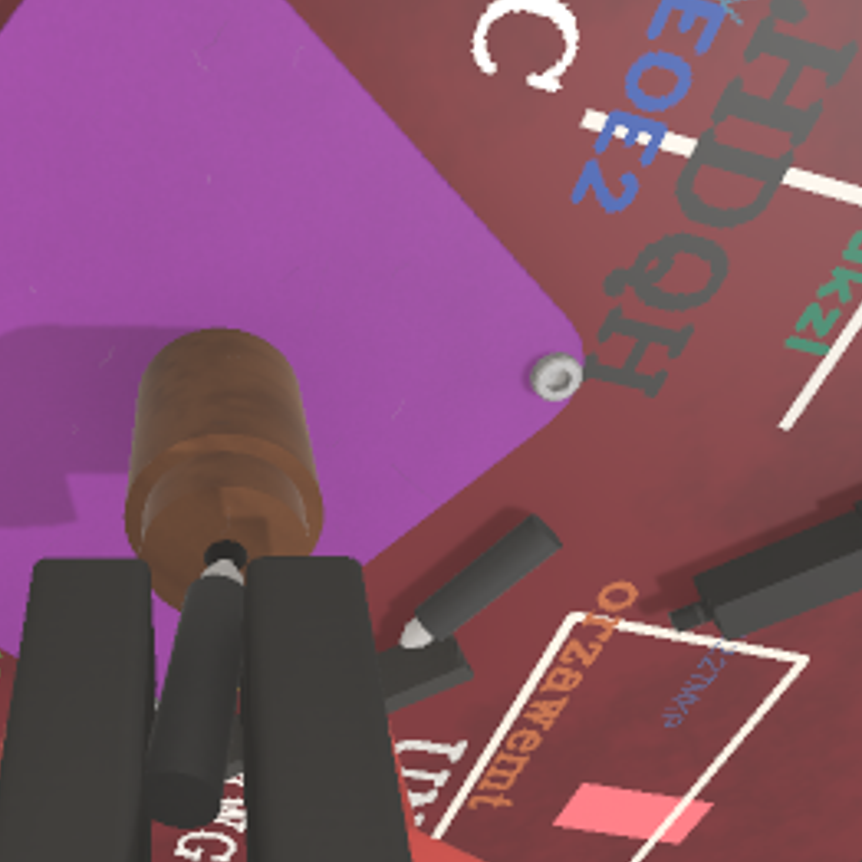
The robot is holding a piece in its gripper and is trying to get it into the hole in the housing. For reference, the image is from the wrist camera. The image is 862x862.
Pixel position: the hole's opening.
(225, 557)
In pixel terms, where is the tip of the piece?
(225, 566)
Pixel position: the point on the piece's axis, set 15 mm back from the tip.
(203, 674)
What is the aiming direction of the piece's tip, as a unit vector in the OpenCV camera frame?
[0.12, -0.55, 0.82]
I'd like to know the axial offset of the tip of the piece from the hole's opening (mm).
1.4
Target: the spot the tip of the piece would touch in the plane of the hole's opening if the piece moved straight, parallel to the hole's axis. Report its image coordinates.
(224, 557)
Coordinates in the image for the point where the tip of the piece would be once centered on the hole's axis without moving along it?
(226, 566)
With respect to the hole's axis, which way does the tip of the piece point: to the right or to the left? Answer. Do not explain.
Right
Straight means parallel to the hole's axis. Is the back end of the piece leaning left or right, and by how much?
Left, 8.4°
